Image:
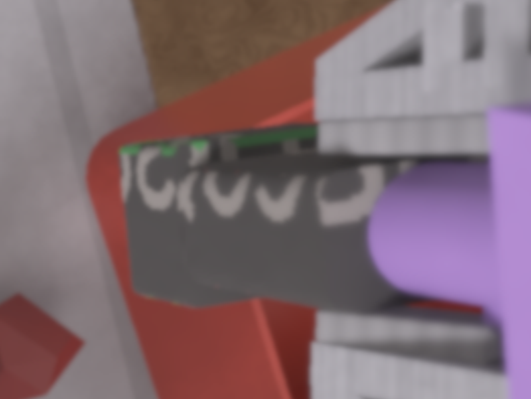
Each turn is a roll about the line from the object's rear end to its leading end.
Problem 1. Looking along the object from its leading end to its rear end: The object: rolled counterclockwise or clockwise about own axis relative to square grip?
Clockwise
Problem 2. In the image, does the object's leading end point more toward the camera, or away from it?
Away
